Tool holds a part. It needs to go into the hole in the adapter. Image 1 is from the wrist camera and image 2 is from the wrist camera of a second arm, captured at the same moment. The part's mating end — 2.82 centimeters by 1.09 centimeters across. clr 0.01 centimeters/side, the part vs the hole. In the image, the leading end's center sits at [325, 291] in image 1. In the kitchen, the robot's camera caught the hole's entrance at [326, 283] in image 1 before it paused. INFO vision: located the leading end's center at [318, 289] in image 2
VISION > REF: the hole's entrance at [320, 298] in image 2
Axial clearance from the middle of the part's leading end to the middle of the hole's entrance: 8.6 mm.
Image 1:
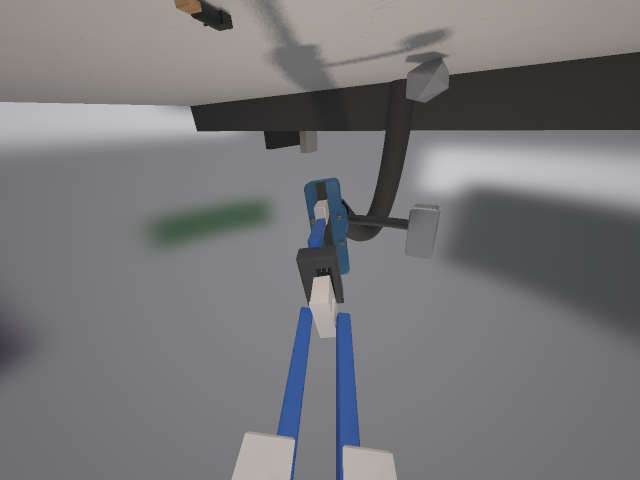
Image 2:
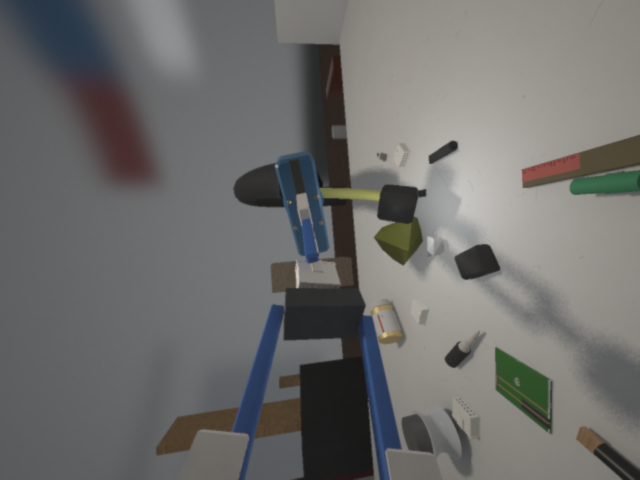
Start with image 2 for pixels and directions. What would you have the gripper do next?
Turn the part 3° clockwise, as seen from its rear end. Then push it straight in.
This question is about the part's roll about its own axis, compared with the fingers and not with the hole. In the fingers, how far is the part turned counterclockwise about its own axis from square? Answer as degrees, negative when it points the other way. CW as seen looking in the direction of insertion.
+20
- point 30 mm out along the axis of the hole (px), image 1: [324, 316]
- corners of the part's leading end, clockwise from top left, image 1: [313, 277], [329, 275], [337, 305], [322, 307]
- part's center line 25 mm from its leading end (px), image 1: [324, 320]
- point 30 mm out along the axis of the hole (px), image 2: [315, 269]
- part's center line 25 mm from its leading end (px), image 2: [315, 267]
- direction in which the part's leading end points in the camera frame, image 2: [0.12, 0.50, -0.86]
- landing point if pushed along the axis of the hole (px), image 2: [320, 298]
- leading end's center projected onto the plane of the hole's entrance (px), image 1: [326, 283]
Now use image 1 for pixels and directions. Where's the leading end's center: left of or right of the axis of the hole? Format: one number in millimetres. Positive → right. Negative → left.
0.0
